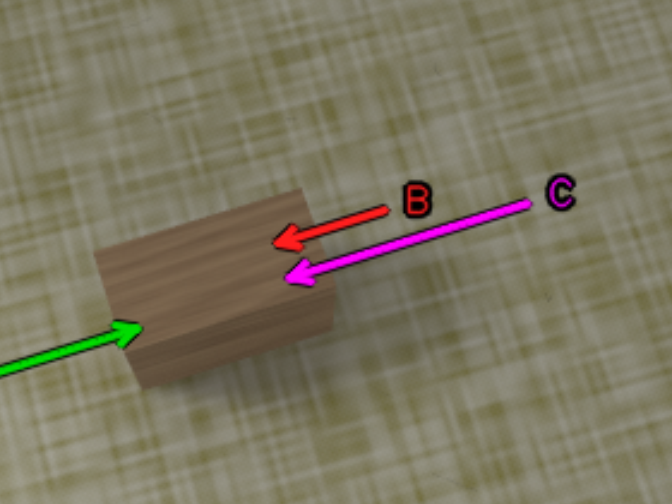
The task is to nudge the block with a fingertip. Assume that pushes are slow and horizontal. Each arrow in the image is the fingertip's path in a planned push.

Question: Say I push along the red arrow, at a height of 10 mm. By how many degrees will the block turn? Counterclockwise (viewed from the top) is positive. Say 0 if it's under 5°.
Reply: 14
